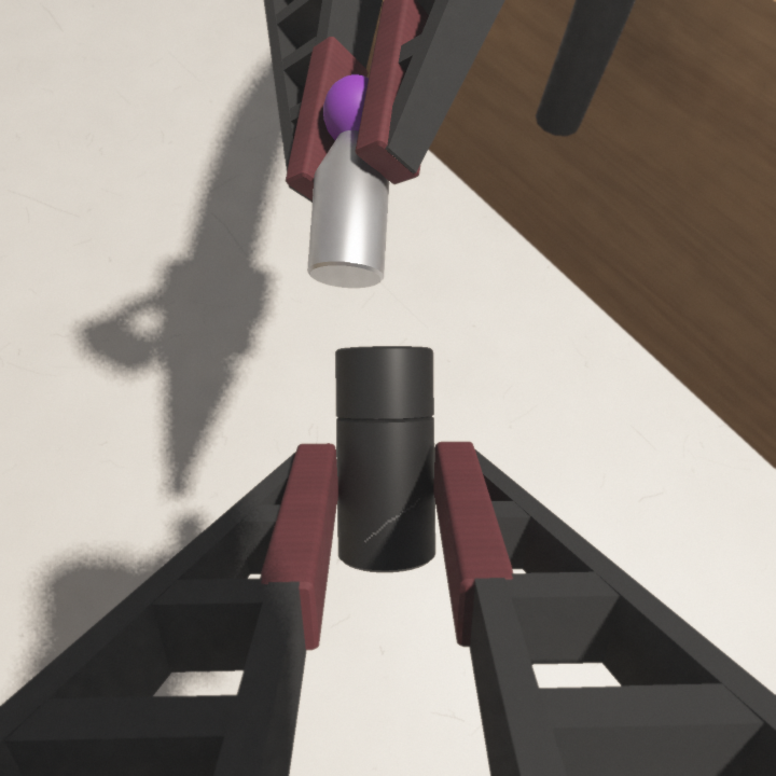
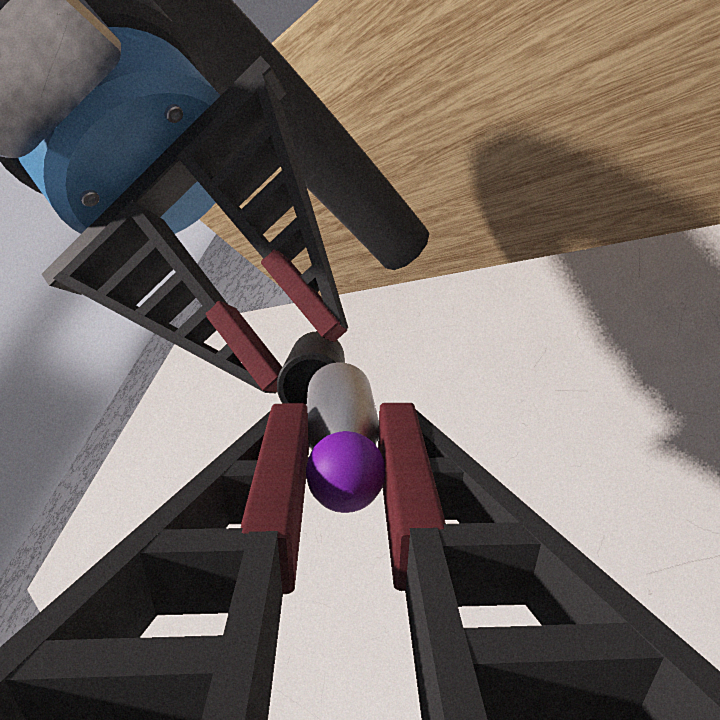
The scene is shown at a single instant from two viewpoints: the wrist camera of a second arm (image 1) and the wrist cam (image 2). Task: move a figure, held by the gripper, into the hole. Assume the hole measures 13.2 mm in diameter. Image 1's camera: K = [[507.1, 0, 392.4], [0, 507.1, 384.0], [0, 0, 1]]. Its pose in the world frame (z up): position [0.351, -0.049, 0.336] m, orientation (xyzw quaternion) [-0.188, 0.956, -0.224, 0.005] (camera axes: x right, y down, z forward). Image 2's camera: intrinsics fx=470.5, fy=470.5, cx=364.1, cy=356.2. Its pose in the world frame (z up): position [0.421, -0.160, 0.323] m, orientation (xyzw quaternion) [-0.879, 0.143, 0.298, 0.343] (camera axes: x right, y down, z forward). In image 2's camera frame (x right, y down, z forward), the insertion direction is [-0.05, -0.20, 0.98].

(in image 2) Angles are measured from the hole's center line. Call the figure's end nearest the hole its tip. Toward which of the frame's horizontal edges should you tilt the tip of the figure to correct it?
Toward the bottom edge
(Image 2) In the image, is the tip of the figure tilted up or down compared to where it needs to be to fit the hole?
up
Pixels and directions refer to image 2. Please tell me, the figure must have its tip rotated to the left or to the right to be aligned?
To the right.
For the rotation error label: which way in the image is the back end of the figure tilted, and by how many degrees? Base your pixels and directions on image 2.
Right, 2°
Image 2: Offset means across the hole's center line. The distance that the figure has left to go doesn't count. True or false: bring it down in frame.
True
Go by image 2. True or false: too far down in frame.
False
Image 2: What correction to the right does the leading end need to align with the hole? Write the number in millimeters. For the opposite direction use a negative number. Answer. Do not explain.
-6.4
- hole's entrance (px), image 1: (384, 349)
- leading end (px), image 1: (345, 277)
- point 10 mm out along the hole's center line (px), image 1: (383, 288)
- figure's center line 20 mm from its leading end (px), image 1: (353, 166)
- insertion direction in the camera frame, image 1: [0.01, 1.00, 0.01]
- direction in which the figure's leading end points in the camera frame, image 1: [-0.05, 0.99, -0.11]
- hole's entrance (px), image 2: (311, 387)
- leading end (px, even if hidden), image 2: (339, 391)
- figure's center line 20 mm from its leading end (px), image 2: (343, 438)
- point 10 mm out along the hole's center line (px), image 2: (309, 399)
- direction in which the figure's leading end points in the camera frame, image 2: [-0.08, -0.33, 0.94]
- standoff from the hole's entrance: 12.4 mm
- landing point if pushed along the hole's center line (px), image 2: (339, 376)
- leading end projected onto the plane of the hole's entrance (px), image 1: (346, 350)
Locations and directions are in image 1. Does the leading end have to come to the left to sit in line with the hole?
no
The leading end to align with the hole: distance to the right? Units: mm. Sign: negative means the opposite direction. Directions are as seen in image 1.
6.3
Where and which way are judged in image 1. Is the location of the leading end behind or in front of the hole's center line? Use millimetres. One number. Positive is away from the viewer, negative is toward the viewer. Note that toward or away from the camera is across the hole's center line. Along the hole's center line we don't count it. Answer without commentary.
2.7
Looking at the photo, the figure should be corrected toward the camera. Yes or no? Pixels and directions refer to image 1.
Yes
